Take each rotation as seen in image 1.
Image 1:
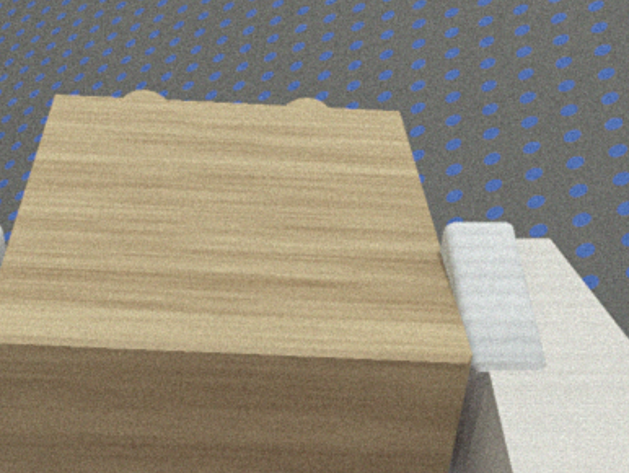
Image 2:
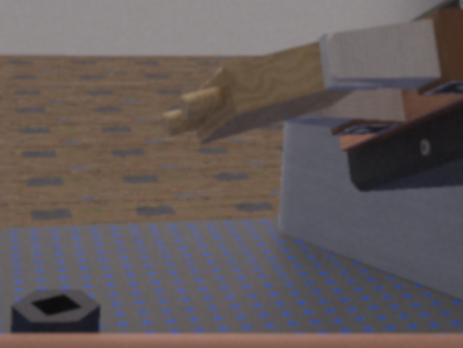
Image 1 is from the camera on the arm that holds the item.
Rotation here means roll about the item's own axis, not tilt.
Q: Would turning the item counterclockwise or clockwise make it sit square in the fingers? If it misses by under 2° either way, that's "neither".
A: counterclockwise
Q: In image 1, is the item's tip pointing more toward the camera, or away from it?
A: away
